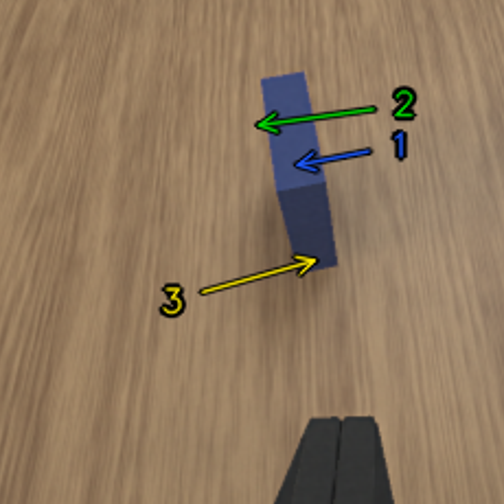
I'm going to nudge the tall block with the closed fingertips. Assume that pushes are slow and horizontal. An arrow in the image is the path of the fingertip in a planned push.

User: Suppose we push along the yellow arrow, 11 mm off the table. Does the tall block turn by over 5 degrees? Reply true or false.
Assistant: true
